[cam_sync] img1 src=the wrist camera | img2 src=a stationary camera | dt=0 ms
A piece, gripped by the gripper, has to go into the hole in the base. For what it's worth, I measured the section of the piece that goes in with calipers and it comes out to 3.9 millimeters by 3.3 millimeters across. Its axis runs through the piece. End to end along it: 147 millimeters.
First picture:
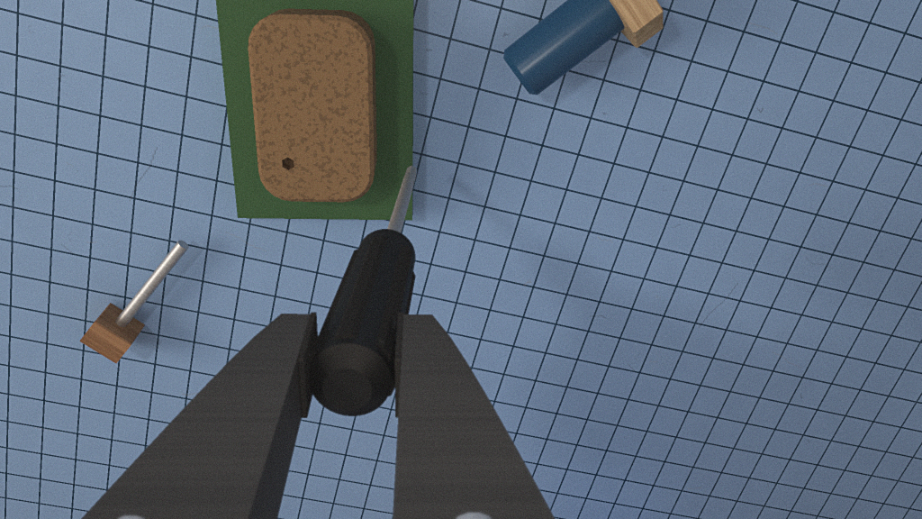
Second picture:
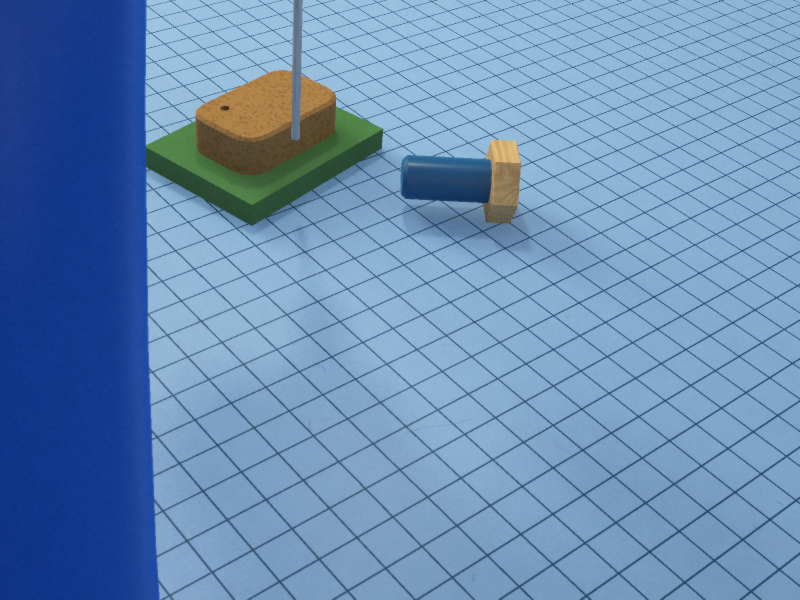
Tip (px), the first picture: (411,170)
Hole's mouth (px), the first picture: (288,163)
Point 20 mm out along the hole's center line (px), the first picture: (277,181)
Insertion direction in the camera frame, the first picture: [-0.05, -0.41, 0.91]
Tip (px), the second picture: (295,138)
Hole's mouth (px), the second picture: (225,108)
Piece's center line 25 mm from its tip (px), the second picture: (296,85)
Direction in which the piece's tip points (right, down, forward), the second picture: [-0.07, 0.82, 0.56]
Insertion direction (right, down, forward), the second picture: [-0.08, 0.78, 0.63]
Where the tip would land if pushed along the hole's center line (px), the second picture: (295,144)
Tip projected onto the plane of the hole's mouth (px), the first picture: (412,167)
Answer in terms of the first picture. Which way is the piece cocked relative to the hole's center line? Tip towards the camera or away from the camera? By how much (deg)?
2.0° away
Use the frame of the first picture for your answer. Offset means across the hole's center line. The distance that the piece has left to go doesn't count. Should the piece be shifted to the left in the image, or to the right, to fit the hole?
It should be shifted to the left.
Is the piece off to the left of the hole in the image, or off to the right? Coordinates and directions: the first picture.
It's off to the right.
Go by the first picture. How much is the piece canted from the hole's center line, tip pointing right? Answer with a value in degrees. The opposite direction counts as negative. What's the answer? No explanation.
+4.2
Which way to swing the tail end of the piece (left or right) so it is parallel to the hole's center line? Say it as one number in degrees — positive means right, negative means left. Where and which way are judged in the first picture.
+4.2
